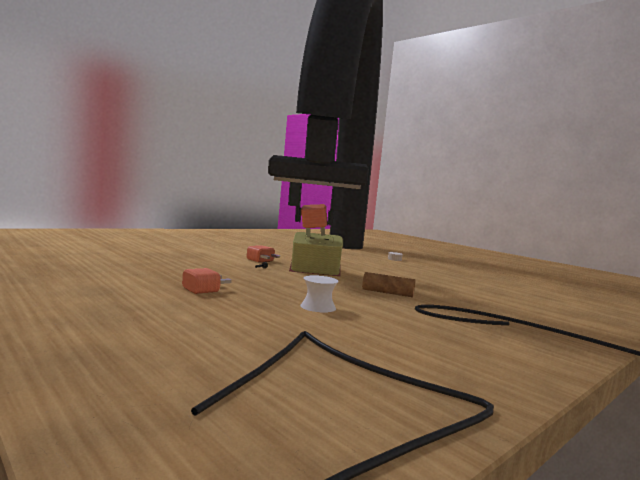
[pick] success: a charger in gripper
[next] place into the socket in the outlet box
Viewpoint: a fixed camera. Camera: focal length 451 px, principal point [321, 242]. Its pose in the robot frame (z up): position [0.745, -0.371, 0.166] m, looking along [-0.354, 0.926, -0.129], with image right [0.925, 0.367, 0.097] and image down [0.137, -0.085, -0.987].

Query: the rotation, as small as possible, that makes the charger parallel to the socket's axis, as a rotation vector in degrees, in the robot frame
[-4, 8, 2]
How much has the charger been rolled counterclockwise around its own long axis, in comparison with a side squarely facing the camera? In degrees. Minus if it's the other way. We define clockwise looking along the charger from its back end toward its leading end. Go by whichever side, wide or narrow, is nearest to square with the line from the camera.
-5
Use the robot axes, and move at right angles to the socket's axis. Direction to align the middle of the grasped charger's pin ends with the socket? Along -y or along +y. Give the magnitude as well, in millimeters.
Can't tell exactly from this view: probably between 9.0 mm -y and 4.0 mm +y. I'd look again from closer, or from another side.
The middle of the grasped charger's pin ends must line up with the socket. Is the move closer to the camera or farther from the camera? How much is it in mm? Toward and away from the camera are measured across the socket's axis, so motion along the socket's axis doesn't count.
Can't tell exactly from this view: somewhere between 11.0 mm closer and 7.0 mm farther. I'd look again from closer, or from another side.
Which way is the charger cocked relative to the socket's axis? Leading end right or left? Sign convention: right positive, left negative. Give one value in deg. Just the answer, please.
9
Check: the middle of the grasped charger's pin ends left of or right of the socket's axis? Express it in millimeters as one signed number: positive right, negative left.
-5.8
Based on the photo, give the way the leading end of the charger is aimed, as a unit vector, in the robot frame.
[0.06, 0.28, -0.96]
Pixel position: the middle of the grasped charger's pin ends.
[315, 235]
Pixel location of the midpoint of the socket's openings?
[319, 238]
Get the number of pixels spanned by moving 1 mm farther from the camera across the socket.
0.2
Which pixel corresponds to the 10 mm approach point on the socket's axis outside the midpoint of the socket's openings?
[320, 232]
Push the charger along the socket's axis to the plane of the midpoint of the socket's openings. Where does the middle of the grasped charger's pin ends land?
[315, 237]
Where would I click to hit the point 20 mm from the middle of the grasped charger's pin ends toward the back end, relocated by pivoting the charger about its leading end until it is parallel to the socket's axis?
[317, 223]
